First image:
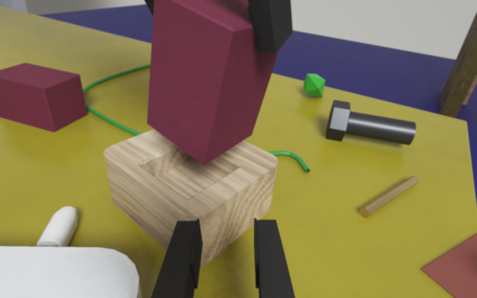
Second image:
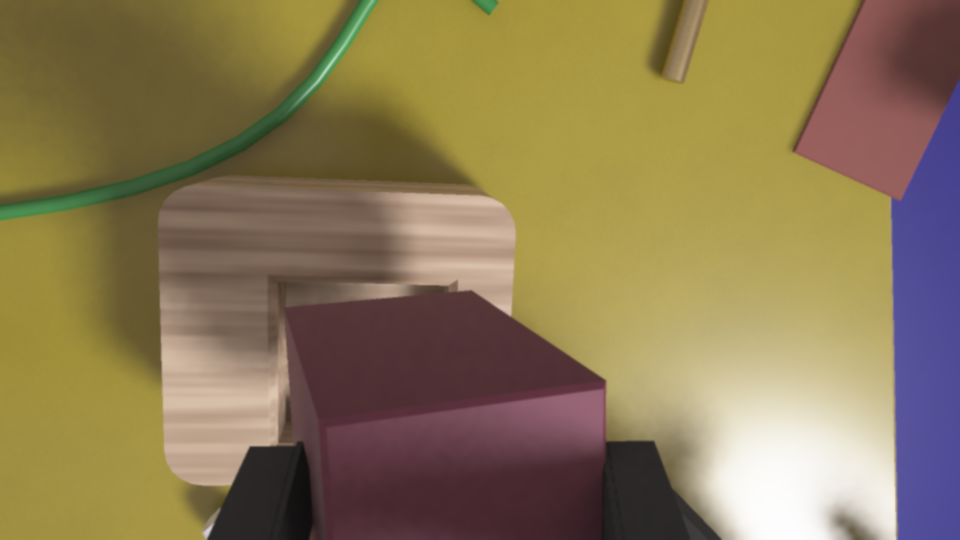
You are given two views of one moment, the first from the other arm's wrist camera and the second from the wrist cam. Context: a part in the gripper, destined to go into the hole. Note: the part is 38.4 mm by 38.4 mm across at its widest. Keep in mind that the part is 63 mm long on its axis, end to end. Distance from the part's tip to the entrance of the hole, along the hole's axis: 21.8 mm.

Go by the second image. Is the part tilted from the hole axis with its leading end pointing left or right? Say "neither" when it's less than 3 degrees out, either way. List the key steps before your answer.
Leading end at (384, 387)
50 mm back along its center line: (449, 495)
If it were straight, that would be at (381, 502)
The difference has a component of 68.2 px right
At about 6.87 px/mm, that's 68.2 / 6.87 = 9.9 mm
Its tail end leans asin(9.9 / 50) = 11° that way, so its leading end points left
So: Left
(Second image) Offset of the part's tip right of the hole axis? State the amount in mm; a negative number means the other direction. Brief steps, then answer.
Leading end at (384, 387), hole at (362, 367)
Gap along the axis ≈ 21.8 mm
Pushed straight in, it lands at (385, 356)
Its miss has a component of 22.0 px right
Scale that way ≈ 4.27 px/mm
Offset = 22.0 / 4.27 = 5.2 mm
So: +5.2
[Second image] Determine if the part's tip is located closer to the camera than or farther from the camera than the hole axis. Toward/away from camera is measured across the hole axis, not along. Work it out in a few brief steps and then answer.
The second image: leading end at (384, 387), hole at (362, 367)
The first image: leading end at (201, 130), hole at (190, 163)
Let g be the gap along the axis, d the offset away from the second image's camera, and s the offset to the right in the second image
s ≈ 5.2 mm
In the second image it looks 3.6 mm out along the axis: 0.31 g + 0.95 d - 0.04 s = 3.6
In the first image it looks 16.7 mm out along the axis: 0.82 g - 0.36 d - 0.44 s = 16.7
Solving: g = 21.8 mm, d = -3.1 mm
So: Closer
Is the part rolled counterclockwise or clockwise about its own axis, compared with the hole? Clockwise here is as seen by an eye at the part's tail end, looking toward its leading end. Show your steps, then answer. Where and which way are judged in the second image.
Across its leading end, its midline runs from (294, 398) to (468, 376)
Matched to the hole, that would run from (294, 392) to (468, 382)
So it's rolled about 4° counterclockwise
So: Counterclockwise
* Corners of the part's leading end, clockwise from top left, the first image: (149, 125), (199, 103), (249, 136), (203, 165)
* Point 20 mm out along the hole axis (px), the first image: (190, 131)
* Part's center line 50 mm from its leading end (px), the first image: (219, 36)
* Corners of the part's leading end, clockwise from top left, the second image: (287, 310), (466, 293), (470, 456), (300, 483)
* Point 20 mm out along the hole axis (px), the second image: (358, 396)
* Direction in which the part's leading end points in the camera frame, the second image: [-0.31, -0.17, 0.93]
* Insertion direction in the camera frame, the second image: [-0.11, -0.18, 0.98]
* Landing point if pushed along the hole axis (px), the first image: (200, 165)
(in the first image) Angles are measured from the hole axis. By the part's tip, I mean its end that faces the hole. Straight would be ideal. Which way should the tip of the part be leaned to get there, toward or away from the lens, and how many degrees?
Toward the lens, 8°
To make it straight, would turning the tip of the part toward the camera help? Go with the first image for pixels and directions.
Yes
